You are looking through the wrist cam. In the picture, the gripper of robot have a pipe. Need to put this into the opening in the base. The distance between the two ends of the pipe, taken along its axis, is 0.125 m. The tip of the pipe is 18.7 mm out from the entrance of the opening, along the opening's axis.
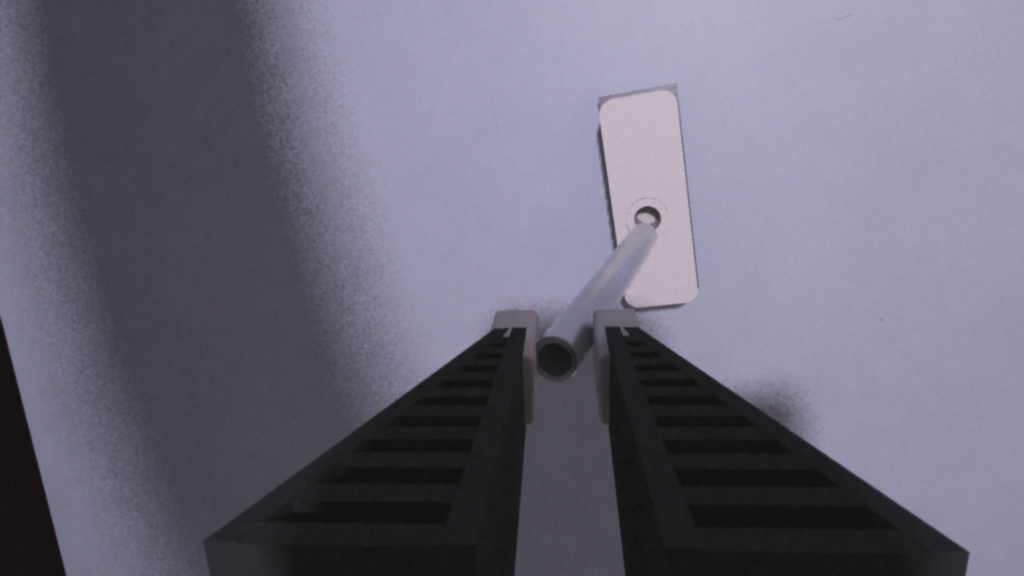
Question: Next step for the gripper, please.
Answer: Swing the pipe's rear end 7° right, pivoting on its tip. Move the pipe 1.1 mm right and 2.8 mm up in the image. Then push it straight in.
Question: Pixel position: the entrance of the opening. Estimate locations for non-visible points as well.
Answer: [647, 219]
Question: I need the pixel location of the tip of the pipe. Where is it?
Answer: [643, 236]
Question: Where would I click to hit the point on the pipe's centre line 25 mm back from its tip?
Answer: [632, 251]
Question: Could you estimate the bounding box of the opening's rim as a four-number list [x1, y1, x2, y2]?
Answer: [634, 206, 661, 232]
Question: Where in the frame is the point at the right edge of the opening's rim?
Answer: [661, 219]
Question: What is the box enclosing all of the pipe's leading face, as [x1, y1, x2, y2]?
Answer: [630, 222, 657, 249]
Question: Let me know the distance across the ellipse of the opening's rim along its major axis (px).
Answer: 27
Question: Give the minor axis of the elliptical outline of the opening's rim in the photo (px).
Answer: 26
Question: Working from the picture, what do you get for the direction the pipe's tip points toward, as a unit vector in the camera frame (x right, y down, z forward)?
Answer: [0.33, -0.28, 0.90]
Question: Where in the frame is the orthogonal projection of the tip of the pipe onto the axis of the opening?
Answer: [646, 229]
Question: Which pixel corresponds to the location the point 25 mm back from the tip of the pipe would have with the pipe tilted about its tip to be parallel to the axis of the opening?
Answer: [642, 252]
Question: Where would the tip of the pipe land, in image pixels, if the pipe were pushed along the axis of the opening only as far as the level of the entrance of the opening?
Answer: [644, 225]
